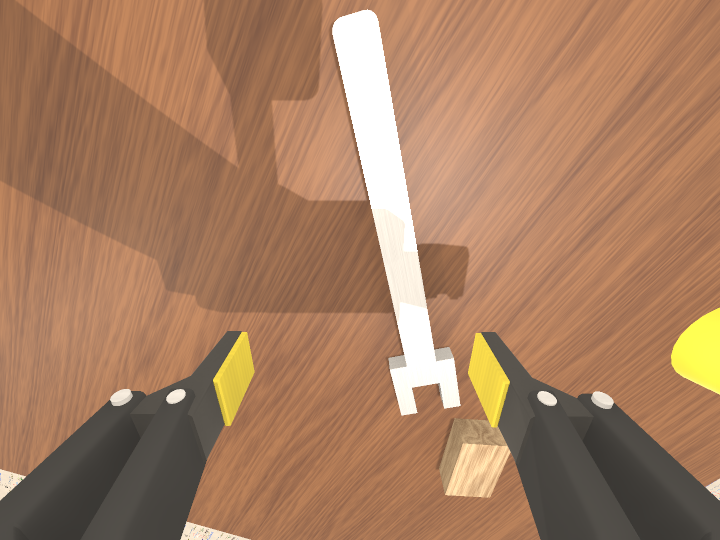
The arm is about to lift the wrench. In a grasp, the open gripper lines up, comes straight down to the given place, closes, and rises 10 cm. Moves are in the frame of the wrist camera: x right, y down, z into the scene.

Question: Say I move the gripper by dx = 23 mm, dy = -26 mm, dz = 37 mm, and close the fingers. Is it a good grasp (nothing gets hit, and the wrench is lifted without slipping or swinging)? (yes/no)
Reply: yes

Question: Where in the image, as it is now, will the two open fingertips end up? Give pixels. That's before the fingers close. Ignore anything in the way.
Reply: (322, 281) and (489, 281)

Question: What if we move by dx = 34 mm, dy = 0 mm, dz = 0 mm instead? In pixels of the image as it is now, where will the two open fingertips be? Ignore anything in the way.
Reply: (339, 352) and (559, 353)

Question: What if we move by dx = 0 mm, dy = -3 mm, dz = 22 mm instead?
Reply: (268, 332) and (453, 333)

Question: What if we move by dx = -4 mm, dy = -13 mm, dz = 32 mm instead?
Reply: (267, 308) and (439, 308)

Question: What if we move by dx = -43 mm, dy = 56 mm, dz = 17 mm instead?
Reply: (169, 466) and (361, 468)
